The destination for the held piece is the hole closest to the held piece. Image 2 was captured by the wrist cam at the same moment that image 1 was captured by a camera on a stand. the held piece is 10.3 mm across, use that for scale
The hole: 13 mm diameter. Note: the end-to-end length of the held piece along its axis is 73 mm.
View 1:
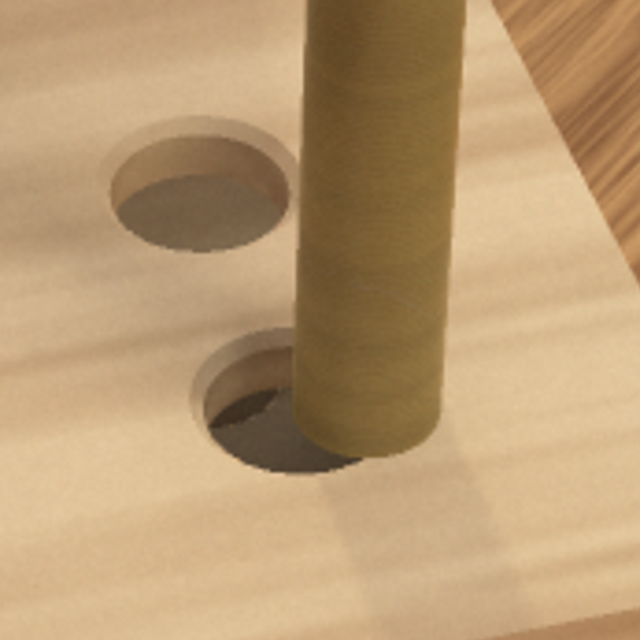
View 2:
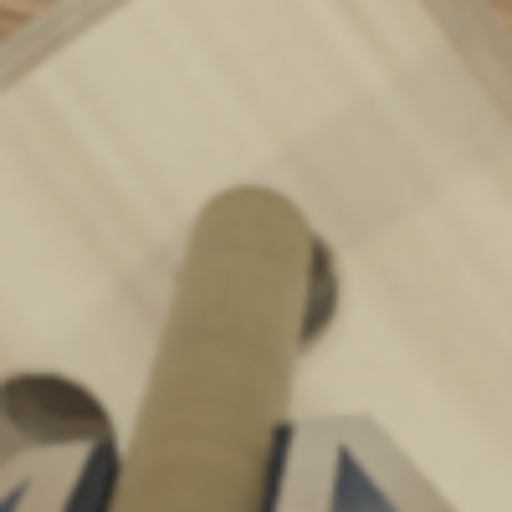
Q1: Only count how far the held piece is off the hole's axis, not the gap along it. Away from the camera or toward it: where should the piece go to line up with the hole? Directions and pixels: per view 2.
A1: Away from it

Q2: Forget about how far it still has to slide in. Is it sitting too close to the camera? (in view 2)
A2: Yes

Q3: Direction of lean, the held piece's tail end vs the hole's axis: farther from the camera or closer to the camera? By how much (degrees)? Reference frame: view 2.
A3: 0 degrees
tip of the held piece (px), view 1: (366, 406)
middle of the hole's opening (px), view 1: (297, 399)
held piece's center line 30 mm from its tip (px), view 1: (382, 66)
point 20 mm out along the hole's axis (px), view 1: (305, 177)
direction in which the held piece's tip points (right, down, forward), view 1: [0.04, 0.69, 0.72]
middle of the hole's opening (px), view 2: (261, 297)
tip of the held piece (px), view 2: (251, 244)
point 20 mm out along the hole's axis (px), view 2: (244, 385)
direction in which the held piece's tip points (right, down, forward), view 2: [-0.05, -0.28, 0.96]
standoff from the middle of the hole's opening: 0 mm
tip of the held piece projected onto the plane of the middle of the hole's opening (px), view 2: (251, 243)
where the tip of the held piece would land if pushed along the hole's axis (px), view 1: (366, 408)

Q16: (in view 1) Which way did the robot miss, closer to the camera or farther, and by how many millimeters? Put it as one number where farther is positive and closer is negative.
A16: -1 mm

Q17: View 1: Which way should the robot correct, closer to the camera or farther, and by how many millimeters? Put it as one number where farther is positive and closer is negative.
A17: +1 mm
